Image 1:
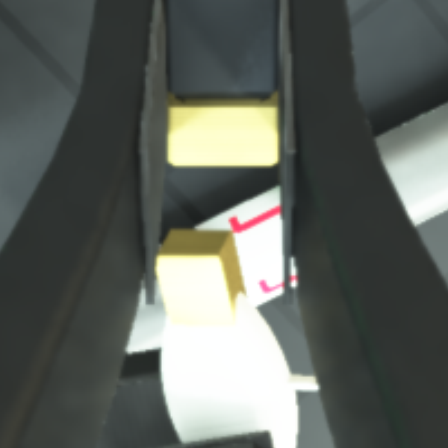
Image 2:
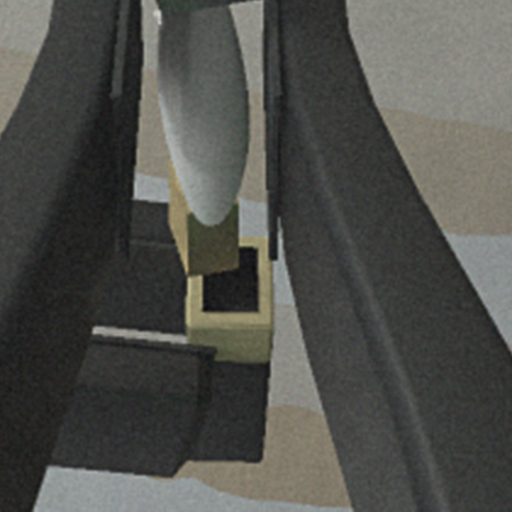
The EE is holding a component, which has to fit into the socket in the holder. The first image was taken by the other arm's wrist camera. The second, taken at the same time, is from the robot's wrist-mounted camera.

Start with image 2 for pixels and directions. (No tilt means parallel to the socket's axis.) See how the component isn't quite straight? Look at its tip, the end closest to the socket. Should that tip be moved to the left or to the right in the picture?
Left
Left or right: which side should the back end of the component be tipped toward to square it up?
Right
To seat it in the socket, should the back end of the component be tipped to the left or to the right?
right
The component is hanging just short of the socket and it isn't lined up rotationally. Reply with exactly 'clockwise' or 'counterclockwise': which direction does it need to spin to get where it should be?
clockwise
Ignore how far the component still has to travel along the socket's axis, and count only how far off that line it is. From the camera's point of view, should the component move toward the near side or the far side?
Toward the far side.
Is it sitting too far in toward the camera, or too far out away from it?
Too far in toward the camera
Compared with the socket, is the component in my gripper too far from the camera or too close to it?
It's too close to the camera.
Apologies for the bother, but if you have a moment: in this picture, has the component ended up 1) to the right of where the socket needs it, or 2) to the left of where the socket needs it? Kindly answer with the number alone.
2
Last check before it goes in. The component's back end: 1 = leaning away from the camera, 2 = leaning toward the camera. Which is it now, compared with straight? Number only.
1
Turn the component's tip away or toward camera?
away
